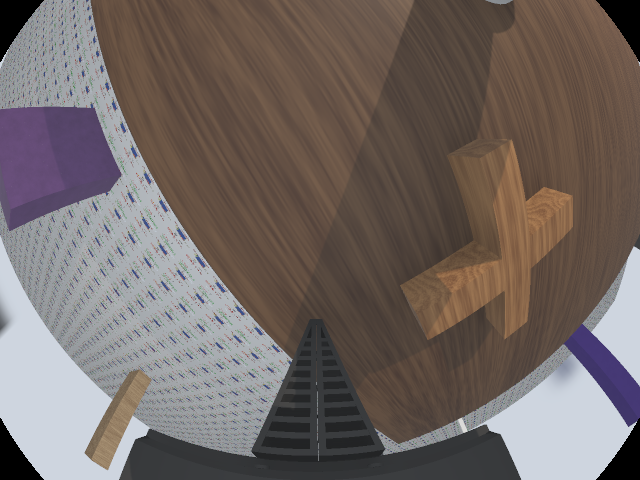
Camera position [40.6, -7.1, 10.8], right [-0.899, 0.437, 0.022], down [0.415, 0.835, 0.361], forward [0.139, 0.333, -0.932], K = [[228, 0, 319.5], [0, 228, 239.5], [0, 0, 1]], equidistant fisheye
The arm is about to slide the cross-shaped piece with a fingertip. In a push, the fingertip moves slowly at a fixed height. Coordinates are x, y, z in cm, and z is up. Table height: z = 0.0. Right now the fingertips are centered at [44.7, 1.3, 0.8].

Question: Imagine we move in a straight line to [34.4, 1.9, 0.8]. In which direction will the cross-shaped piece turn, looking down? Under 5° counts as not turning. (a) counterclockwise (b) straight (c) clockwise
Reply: b

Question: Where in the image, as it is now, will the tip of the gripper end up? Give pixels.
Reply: [474, 262]

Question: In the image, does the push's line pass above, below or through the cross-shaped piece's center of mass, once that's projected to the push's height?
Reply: Through it

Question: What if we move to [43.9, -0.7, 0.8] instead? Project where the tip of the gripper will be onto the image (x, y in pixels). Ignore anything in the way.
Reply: [312, 298]

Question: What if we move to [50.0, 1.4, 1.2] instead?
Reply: [244, 354]

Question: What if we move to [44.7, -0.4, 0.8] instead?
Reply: [301, 307]
